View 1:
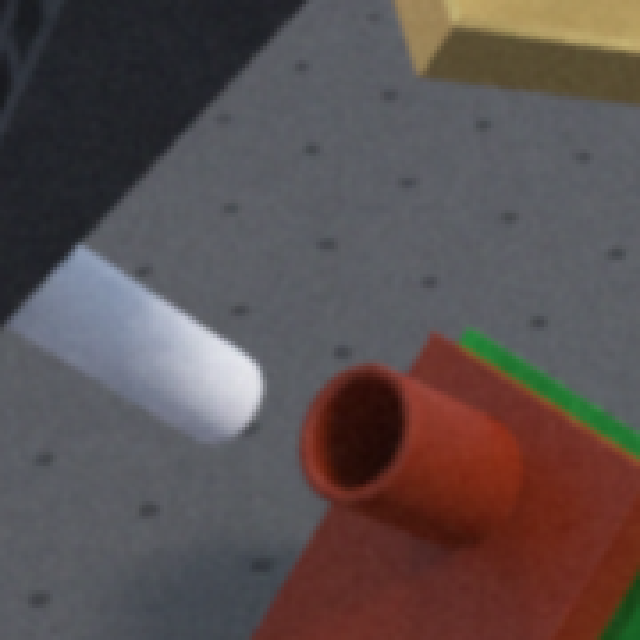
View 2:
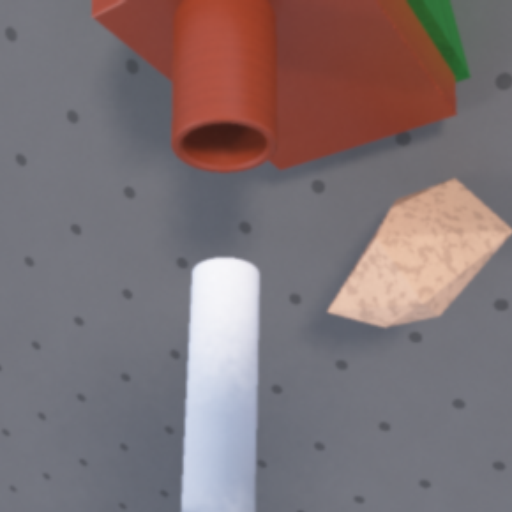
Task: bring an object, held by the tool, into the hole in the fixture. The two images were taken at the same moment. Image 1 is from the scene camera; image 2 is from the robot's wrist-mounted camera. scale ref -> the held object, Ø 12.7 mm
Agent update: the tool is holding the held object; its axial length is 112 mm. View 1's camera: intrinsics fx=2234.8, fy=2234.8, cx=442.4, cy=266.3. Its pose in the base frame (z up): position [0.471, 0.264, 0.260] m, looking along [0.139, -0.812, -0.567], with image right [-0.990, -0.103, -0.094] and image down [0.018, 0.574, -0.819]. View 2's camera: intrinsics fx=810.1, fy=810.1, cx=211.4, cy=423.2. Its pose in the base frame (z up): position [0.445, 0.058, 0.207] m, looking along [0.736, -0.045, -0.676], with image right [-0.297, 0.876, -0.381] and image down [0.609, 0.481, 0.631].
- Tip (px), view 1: (220, 397)
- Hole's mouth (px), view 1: (354, 432)
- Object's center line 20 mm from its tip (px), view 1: (128, 339)
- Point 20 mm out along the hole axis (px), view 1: (261, 390)
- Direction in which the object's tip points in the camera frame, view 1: [0.49, 0.41, 0.77]
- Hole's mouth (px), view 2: (224, 147)
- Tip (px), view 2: (225, 274)
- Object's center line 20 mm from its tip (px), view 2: (222, 373)
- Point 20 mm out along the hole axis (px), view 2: (224, 246)
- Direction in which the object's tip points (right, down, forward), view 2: [0.04, -0.96, 0.29]
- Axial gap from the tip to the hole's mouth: 24 mm
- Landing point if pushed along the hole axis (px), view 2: (226, 157)
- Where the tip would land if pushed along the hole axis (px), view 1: (334, 447)
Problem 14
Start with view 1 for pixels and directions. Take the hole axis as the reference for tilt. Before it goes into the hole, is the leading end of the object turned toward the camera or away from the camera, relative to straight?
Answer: away
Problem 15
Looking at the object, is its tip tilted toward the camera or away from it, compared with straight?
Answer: away
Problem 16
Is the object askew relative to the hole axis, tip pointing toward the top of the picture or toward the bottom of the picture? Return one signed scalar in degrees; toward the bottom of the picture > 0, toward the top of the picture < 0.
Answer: 6.0
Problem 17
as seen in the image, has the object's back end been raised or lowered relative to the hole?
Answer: it's been raised.
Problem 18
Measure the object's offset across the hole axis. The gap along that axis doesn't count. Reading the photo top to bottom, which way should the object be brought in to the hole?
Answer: Toward the top
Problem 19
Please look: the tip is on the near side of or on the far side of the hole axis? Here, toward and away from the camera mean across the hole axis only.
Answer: Far side
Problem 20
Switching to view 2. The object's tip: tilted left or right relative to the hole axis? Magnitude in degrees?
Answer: Right, 1.6°
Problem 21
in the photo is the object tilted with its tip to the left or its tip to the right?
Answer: right
